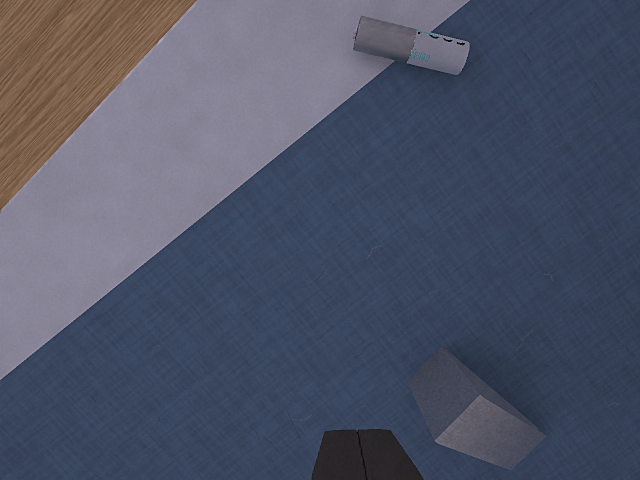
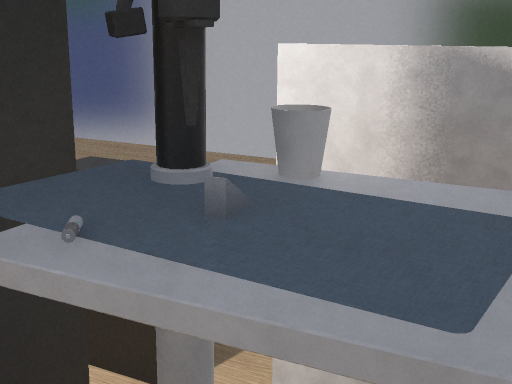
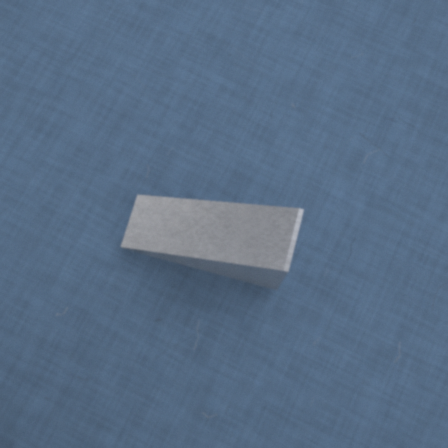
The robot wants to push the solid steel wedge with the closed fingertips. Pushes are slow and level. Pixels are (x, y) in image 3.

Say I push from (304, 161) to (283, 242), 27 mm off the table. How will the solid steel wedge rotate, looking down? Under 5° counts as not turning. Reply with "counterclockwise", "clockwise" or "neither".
clockwise
